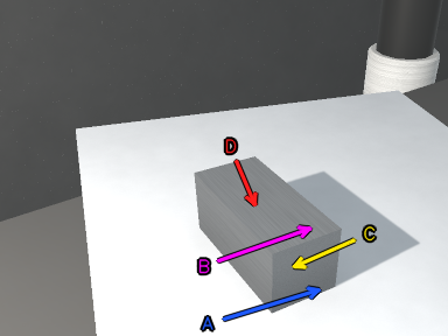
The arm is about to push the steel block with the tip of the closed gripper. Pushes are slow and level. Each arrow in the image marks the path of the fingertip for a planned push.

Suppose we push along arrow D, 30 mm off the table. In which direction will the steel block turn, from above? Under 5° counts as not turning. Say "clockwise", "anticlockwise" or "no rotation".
no rotation
